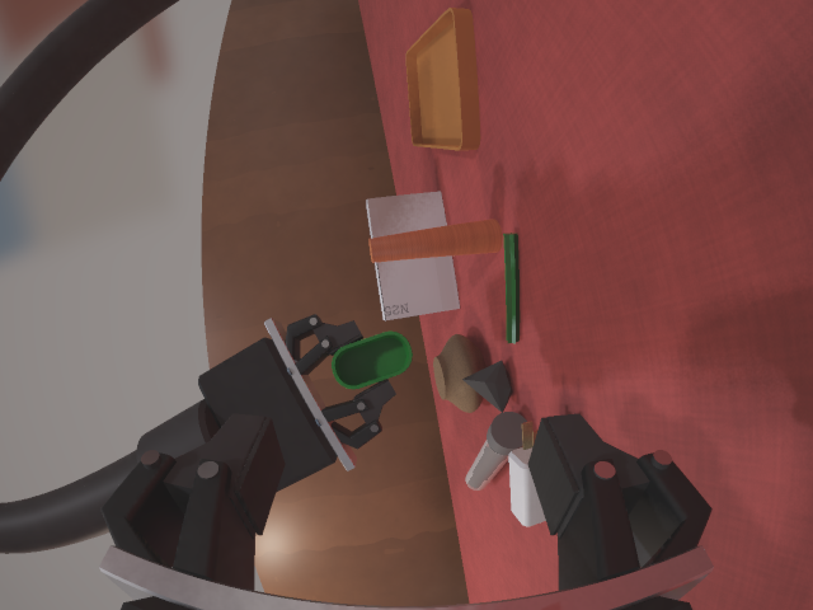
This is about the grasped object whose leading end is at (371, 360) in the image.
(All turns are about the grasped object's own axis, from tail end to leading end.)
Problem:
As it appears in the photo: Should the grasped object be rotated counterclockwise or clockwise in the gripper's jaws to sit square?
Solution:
counterclockwise

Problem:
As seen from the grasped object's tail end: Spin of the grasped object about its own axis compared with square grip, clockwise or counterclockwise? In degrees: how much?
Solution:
counterclockwise, 11°
